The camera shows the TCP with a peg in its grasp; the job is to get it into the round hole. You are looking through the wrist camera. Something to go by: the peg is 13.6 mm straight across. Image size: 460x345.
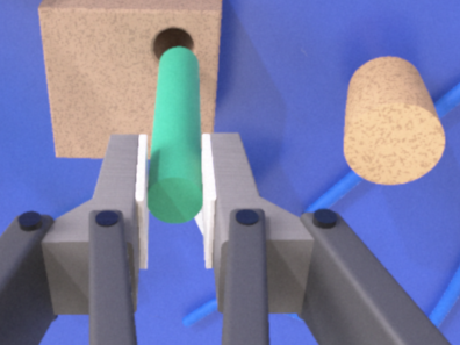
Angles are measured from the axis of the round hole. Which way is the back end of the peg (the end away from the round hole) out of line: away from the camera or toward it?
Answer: Toward it
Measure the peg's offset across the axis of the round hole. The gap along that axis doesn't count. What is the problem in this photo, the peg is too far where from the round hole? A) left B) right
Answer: B
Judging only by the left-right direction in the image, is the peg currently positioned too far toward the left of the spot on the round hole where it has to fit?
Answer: No
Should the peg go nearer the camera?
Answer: Yes
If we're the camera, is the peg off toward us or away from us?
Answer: away from us
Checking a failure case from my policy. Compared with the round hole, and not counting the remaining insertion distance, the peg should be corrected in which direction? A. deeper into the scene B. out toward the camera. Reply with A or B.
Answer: B
